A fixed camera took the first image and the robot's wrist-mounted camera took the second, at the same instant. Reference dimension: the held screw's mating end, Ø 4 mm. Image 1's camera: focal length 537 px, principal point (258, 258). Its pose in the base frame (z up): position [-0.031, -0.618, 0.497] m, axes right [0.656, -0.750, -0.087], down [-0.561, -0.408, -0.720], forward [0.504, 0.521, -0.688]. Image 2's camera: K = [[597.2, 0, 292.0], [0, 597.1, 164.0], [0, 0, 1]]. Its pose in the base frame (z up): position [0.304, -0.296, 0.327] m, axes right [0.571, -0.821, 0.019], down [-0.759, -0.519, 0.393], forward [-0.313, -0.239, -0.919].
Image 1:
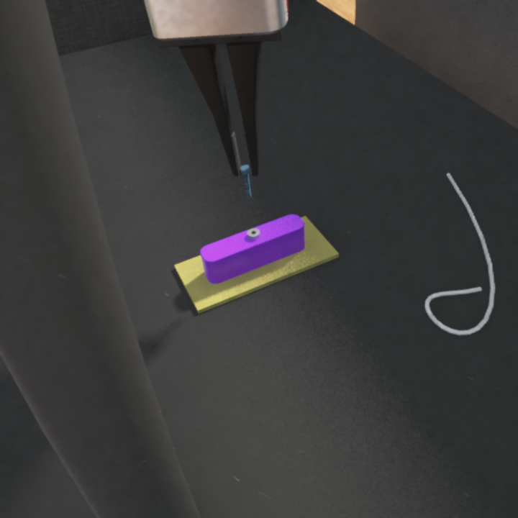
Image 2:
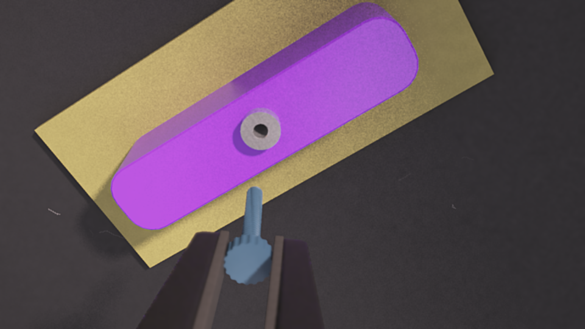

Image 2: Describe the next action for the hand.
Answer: It's lined up and straight, so push it straight in.
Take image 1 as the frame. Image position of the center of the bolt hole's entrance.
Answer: (253, 232)
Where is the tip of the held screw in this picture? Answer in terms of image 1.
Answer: (249, 196)
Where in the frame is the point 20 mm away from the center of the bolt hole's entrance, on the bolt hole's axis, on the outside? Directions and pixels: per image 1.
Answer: (251, 216)
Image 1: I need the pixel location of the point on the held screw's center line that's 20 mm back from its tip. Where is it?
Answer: (246, 178)
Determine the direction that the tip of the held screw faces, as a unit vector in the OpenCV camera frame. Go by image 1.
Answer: [0.09, 0.72, 0.69]
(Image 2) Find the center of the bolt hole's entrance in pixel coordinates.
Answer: (260, 131)
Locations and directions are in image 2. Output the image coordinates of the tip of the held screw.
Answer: (254, 193)
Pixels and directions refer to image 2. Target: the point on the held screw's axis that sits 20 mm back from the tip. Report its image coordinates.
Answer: (251, 234)
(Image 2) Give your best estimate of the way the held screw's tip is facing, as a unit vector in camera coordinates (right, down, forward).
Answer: [-0.02, -0.39, 0.92]
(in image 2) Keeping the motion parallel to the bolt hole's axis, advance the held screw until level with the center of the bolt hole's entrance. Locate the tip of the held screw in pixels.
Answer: (260, 130)
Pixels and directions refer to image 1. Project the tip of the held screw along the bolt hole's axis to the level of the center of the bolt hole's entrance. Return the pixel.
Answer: (253, 232)
